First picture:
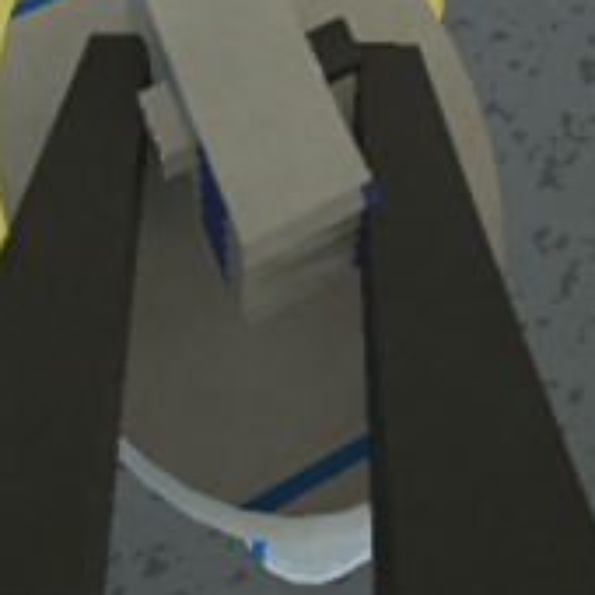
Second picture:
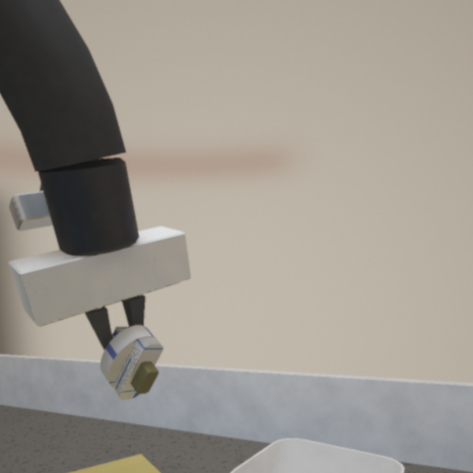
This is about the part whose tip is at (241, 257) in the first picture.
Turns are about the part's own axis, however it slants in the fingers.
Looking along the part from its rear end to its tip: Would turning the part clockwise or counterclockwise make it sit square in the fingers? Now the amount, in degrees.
Clockwise, 26 deg
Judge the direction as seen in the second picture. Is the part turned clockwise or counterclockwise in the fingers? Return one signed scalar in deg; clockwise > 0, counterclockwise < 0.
26
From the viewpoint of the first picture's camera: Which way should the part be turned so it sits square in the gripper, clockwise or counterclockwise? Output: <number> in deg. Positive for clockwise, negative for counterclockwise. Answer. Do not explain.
26
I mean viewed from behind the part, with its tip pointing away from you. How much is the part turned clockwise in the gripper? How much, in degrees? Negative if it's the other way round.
-26
